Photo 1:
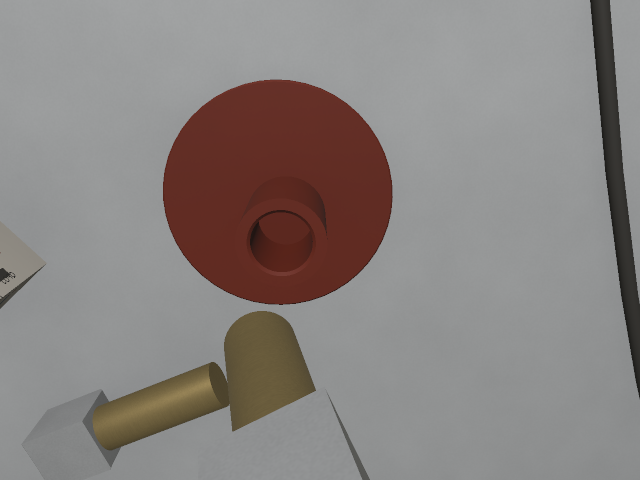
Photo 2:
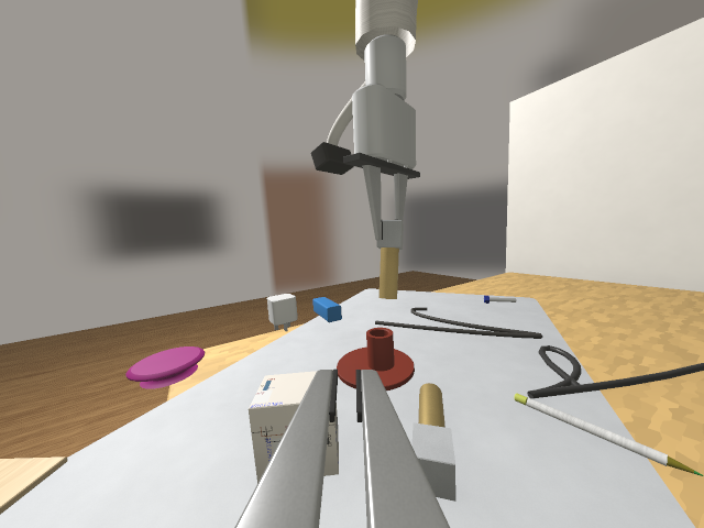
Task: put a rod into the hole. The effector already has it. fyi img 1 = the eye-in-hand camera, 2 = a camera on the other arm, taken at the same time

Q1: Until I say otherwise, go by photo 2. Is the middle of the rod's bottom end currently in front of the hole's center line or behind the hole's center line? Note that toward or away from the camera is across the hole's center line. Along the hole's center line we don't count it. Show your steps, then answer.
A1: Photo 2: tip at x=387, y=298, hole at x=379, y=332
Photo 1: tip at x=260, y=344, hole at x=281, y=243
Let g be the gap along the axis, d the offset away from photo 2's camera, and s the offset to the right in photo 2
s ≈ 11.1 mm
In photo 2 it looks 36.3 mm out along the axis: 0.92 g + 0.39 d - 0.01 s = 36.3
In photo 1 it looks 28.6 mm out along the axis: 0.3 g - 0.65 d + 0.7 s = 28.6
Solving: g = 44.5 mm, d = -11.5 mm
=> in front

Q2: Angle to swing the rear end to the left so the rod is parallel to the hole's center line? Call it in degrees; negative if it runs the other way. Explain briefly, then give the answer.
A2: Tip at x=387, y=298
50 mm back along its center line: x=389, y=252
If it were straight, that would be at x=386, y=252
The difference has a component of 3.9 px to the right
At about 0.93 px/mm, that's 3.9 / 0.93 = 4.2 mm
Its rear end leans asin(4.2 / 50) = 5° that way, so its tip points to the left
=> 5

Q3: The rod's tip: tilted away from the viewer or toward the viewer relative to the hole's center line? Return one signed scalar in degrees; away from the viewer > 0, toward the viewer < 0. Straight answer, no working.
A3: -10
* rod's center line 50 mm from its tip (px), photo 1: x=285, y=452
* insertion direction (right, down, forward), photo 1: [-0.01, -0.29, 0.96]
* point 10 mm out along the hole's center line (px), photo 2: x=379, y=324
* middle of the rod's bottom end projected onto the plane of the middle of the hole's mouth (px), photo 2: x=389, y=336
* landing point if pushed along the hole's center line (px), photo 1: x=271, y=286

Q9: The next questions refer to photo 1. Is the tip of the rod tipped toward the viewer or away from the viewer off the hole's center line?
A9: away

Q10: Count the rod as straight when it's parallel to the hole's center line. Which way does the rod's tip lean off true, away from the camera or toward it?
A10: Away

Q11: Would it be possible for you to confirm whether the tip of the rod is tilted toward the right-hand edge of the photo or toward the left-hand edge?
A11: It is tilted toward the left-hand edge.
